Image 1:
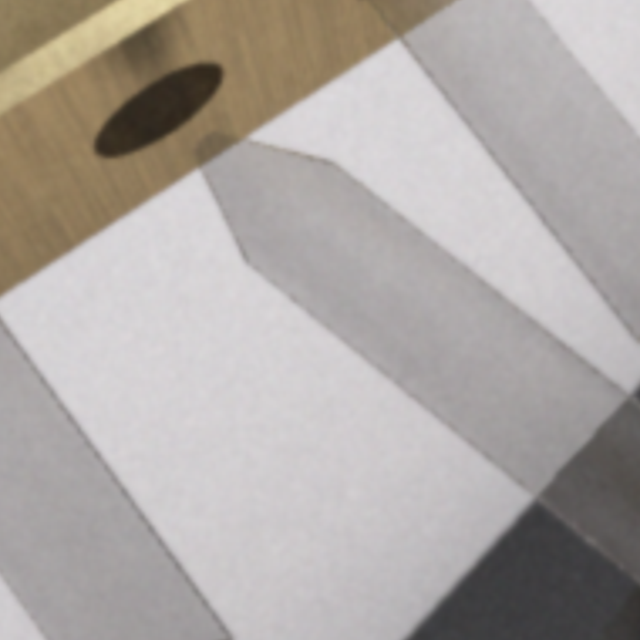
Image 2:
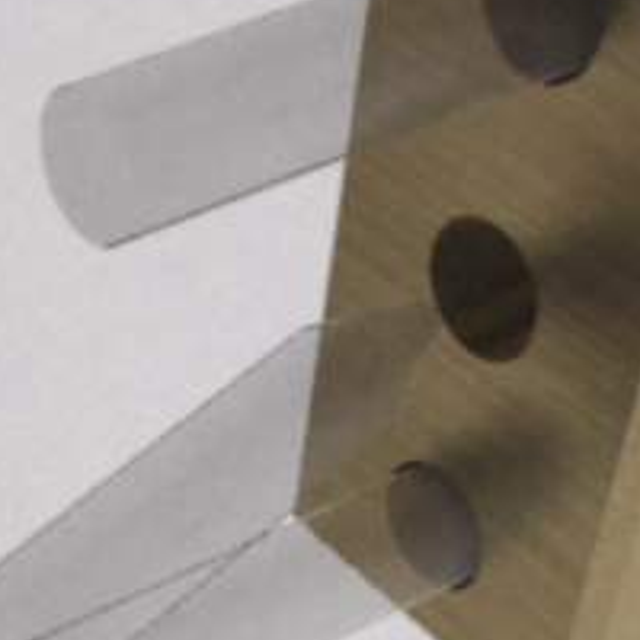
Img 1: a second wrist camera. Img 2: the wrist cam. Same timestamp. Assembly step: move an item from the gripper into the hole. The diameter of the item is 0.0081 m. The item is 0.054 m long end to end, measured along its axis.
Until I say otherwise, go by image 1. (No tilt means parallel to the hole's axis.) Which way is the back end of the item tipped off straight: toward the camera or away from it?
The back end is tipped toward the camera.
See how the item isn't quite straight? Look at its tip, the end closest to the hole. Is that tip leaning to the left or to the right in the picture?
Left
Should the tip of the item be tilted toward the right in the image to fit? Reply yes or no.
yes
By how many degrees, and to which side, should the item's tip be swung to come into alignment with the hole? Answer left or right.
13 degrees, right
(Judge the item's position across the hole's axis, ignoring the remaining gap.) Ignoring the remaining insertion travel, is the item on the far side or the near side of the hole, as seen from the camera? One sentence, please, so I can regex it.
It is on the far side.
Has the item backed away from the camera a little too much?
Yes
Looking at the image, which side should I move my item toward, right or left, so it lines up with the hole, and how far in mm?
Left, 1.0 mm
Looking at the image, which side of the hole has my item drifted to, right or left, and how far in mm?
Right, 1.0 mm
